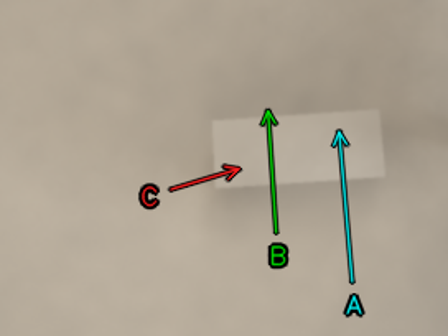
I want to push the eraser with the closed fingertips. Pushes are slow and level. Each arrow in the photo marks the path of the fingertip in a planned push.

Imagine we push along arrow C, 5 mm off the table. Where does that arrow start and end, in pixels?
From (170, 189) to (238, 169)

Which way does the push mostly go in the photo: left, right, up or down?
right

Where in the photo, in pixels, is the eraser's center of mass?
(297, 149)

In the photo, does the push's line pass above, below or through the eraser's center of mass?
Through it

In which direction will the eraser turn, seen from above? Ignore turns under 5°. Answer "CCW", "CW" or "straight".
straight
